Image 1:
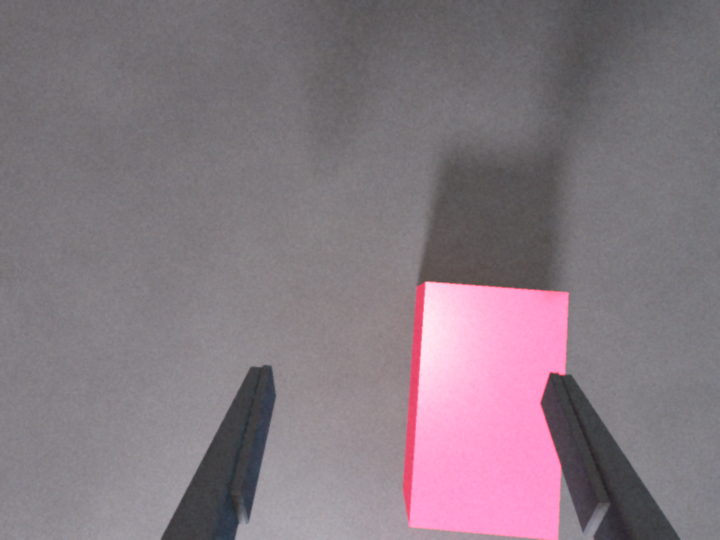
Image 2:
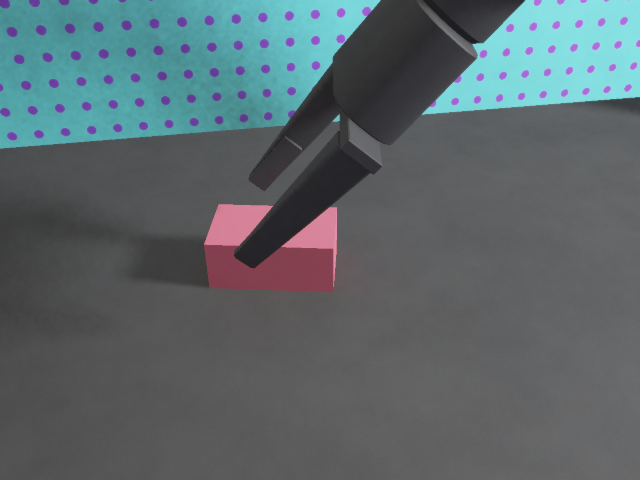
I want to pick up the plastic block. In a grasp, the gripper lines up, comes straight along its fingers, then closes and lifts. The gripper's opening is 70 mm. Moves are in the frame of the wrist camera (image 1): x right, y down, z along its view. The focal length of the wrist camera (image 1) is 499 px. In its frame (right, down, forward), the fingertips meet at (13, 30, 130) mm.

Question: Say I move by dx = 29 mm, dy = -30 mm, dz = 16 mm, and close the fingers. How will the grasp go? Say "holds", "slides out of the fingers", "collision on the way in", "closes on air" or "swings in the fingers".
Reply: closes on air

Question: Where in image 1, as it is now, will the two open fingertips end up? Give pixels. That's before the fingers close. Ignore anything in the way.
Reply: (382, 266) and (623, 271)

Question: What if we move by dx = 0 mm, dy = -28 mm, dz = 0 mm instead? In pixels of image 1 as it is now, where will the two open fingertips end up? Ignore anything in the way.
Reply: (274, 272) and (543, 278)

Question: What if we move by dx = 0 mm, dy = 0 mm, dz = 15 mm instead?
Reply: (283, 368) and (524, 374)

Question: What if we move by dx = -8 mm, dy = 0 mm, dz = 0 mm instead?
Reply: (243, 380) and (512, 387)

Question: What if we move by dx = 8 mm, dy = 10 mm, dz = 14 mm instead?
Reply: (310, 405) and (553, 411)
